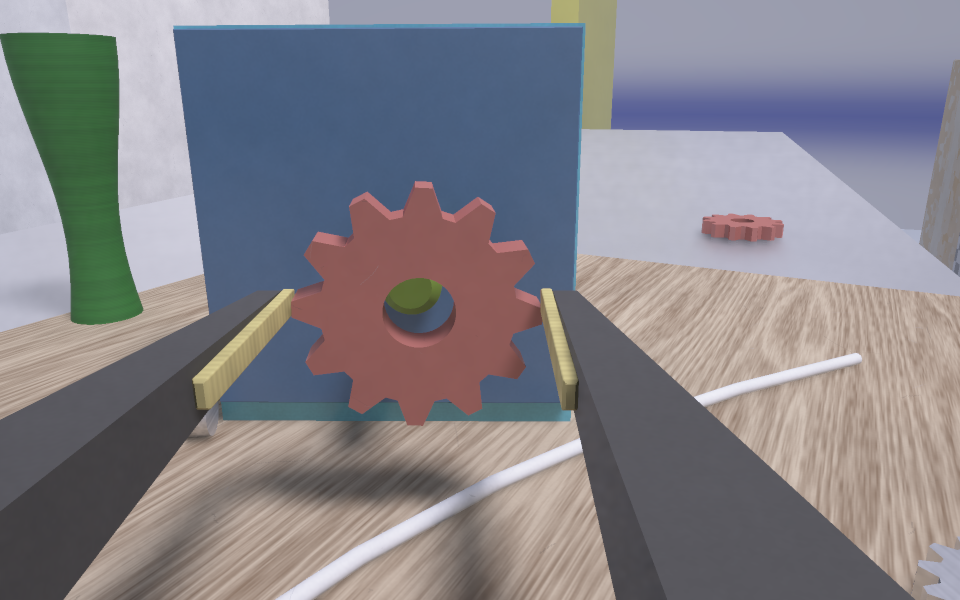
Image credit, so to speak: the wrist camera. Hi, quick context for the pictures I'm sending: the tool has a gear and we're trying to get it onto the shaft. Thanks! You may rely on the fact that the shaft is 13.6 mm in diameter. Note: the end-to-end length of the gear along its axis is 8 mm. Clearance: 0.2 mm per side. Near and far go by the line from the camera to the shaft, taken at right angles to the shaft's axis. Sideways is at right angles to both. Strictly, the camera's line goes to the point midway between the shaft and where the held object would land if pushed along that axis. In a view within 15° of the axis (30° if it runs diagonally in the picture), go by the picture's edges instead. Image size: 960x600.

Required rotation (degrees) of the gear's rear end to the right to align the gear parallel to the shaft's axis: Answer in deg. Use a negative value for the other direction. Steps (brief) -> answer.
Leading end at (419, 300)
10 mm back along its center line: (419, 316)
If it were straight, that would be at (413, 316)
The difference has a component of 5.4 px to the right
At about 5.35 px/mm, that's 5.4 / 5.35 = 1.0 mm
Its rear end leans asin(1.0 / 10) = 6° that way, so its leading end points to the left
=> -6
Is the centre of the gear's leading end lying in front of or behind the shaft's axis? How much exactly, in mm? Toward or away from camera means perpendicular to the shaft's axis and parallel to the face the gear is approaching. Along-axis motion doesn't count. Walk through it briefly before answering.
Leading end at (419, 300), shaft at (409, 287)
Gap along the axis ≈ 10.6 mm
Pushed straight on, it lands at (424, 285)
Its miss has a component of 6.8 px toward the viewer
Scale that way ≈ 4.42 px/mm
Offset = 6.8 / 4.42 = 1.5 mm
=> In front, 1.5 mm
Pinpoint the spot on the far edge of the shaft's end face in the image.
(402, 307)
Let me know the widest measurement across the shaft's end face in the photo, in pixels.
44 px
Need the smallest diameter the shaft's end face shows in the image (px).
42 px
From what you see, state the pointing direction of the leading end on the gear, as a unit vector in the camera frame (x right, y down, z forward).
[-0.09, -0.31, 0.95]
